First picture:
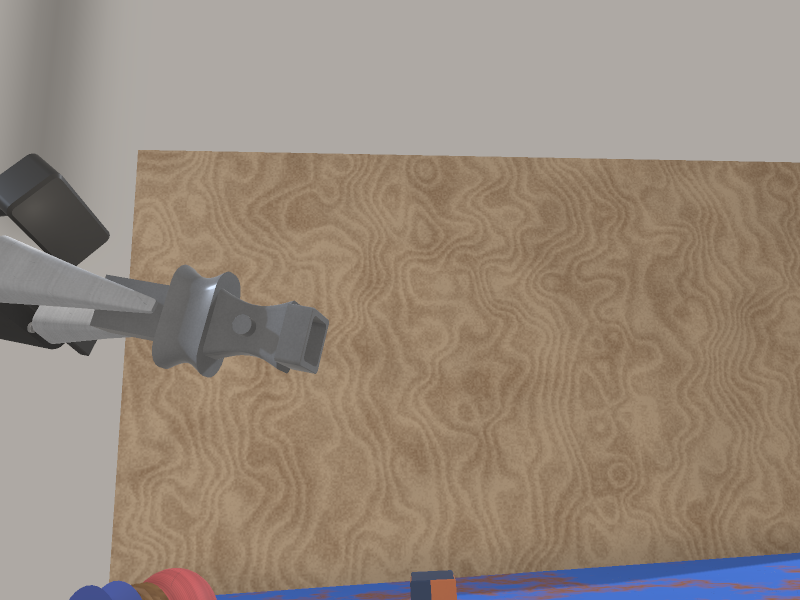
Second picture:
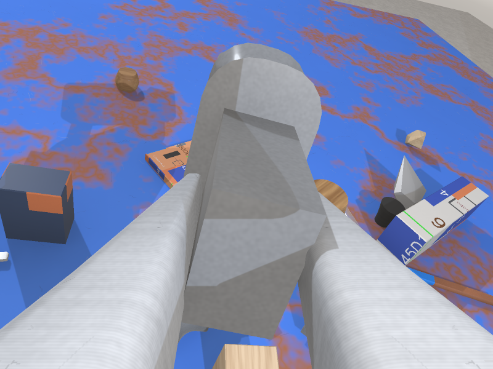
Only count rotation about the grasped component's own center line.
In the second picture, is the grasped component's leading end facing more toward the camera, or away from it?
away
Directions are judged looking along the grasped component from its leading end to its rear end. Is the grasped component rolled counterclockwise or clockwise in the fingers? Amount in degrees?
counterclockwise, 15 deg
